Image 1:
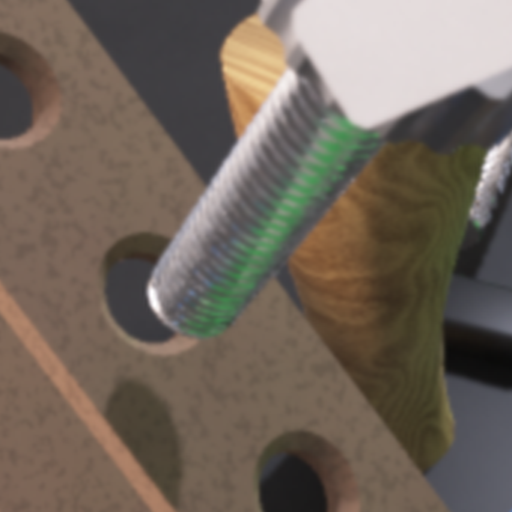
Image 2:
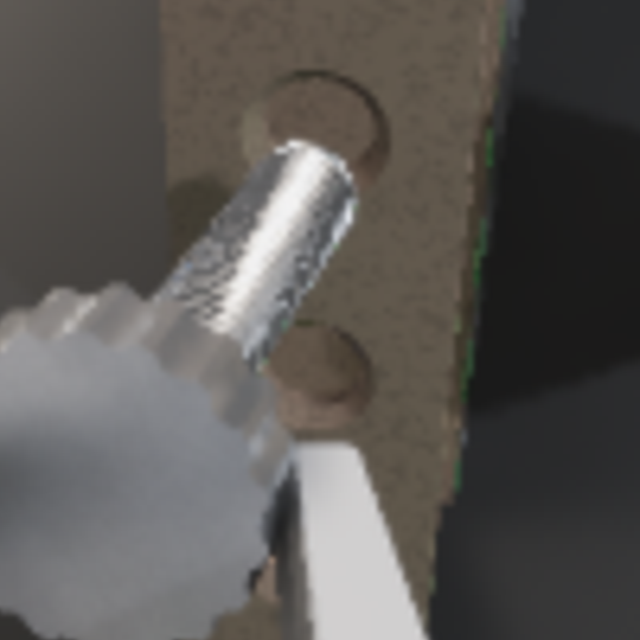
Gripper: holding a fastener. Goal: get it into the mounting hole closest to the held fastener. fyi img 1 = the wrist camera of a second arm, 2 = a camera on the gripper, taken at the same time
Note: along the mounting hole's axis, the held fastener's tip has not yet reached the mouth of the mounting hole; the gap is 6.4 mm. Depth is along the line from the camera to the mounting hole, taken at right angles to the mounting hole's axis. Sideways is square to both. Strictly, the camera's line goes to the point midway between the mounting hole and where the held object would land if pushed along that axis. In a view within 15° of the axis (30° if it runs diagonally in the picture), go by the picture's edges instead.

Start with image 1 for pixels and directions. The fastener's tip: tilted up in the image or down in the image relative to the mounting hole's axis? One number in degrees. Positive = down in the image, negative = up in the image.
11
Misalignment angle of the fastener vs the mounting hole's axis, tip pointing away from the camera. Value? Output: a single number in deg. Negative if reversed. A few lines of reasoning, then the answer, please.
Tip at (193, 296)
30 mm back along its center line: (281, 178)
If it were straight, that would be at (331, 208)
The difference has a component of 21.0 px toward the camera
At about 7.12 px/mm, that's 21.0 / 7.12 = 2.9 mm
Its tail end leans asin(2.9 / 30) = 6° that way, so its tip points away from the camera
Final answer: 6
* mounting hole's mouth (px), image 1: (155, 292)
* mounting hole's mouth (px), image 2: (315, 139)
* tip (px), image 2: (303, 194)
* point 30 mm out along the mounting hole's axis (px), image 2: (265, 295)
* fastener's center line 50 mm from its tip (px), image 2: (162, 396)
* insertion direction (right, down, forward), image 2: [0.23, -0.68, 0.69]
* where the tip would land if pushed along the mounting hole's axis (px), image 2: (313, 163)
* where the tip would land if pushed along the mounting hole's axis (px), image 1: (169, 312)
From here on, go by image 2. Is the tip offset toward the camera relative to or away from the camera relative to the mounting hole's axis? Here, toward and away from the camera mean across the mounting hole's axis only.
away
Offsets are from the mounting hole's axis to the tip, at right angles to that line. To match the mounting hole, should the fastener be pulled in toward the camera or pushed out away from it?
Pulled in
